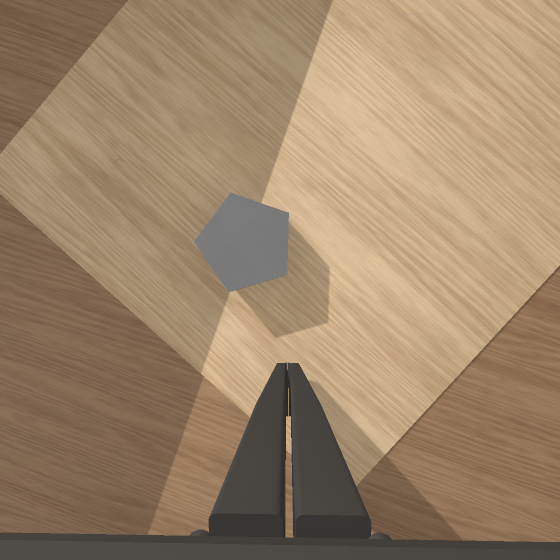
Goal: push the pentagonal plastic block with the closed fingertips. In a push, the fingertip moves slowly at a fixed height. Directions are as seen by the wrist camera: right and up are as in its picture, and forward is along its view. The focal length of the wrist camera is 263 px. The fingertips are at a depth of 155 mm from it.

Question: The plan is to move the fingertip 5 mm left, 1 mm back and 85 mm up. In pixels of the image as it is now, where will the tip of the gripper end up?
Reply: [279, 230]

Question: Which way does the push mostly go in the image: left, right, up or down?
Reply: up

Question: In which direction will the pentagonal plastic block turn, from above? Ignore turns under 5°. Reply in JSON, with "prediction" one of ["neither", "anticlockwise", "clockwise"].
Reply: {"prediction": "anticlockwise"}

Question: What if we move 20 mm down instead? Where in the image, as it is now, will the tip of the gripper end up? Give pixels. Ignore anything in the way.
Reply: [287, 409]
